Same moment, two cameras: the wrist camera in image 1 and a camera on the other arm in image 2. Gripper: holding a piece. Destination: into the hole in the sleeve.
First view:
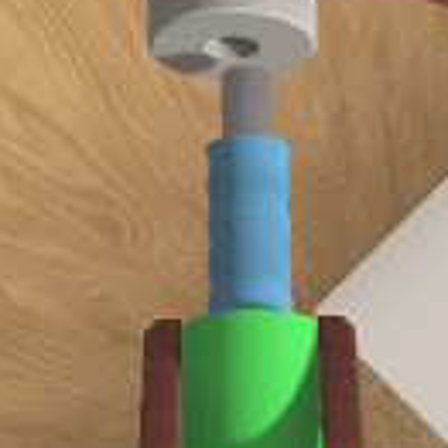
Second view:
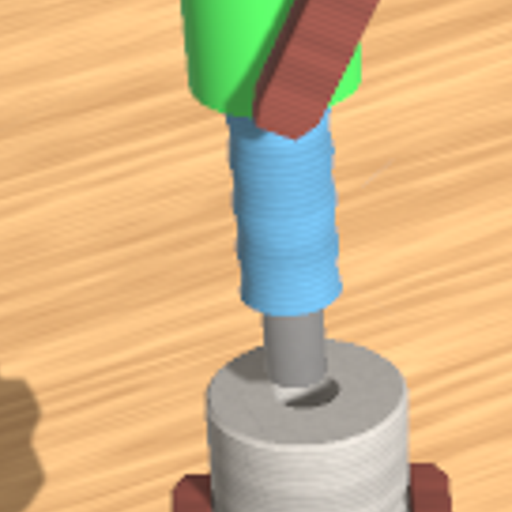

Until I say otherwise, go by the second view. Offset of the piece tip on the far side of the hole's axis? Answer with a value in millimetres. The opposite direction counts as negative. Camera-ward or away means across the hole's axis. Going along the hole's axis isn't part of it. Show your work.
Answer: The second view: tip at (297, 372), hole at (306, 389)
The first view: tip at (245, 74), hole at (232, 48)
Let g be the gap along the axis, d the offset away from the second view's camera, and s the offset to the right in the second view
s ≈ -0.7 mm
In the second view it looks 1.3 mm out along the axis: 0.83 g + 0.55 d = 1.3
In the first view it looks 1.3 mm across the axis (right is positive): -1.0 d + 0.08 s = 1.3
Solving: g = 2.5 mm, d = -1.4 mm
Answer: -1.4
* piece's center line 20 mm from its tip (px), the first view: (249, 274)
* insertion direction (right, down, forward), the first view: [-0.04, -0.94, 0.34]
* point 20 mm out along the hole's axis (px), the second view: (295, 164)
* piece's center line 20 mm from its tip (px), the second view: (280, 142)
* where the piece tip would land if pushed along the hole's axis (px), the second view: (298, 399)
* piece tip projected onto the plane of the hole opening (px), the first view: (245, 51)
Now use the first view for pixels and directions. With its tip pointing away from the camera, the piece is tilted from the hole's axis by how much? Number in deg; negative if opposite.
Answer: -1
